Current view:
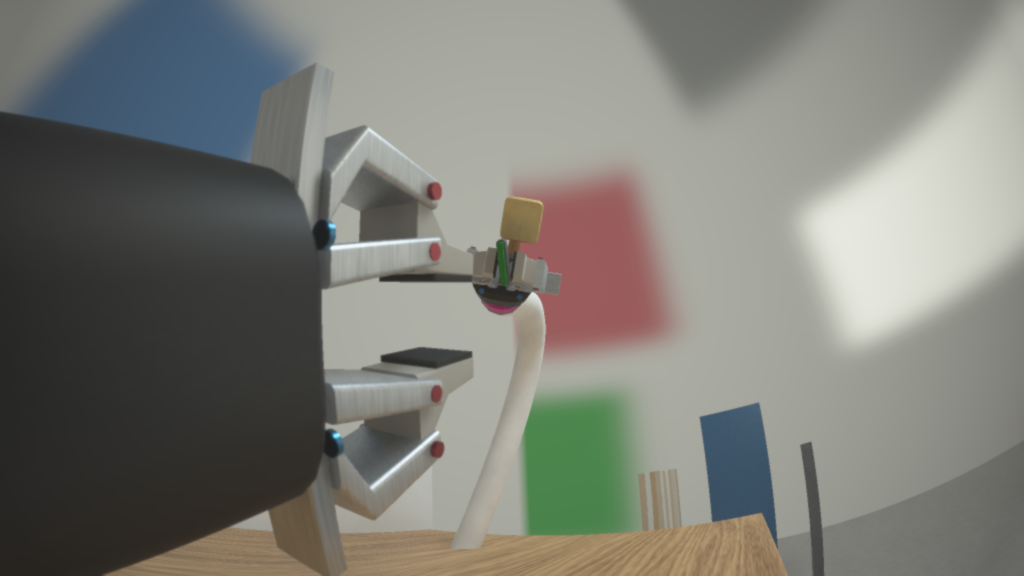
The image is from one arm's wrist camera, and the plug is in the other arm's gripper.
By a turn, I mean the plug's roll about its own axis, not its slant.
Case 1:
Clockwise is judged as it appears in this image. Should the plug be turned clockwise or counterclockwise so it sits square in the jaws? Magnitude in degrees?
Clockwise, 15°

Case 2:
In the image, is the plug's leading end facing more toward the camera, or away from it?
Toward

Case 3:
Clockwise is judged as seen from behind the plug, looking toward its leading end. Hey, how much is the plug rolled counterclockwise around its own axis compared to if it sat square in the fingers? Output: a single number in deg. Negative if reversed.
-15

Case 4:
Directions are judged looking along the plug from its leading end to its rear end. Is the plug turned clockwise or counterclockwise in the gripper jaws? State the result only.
Counterclockwise

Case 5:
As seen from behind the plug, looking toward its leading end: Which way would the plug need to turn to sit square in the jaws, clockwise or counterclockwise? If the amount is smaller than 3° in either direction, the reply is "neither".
Counterclockwise
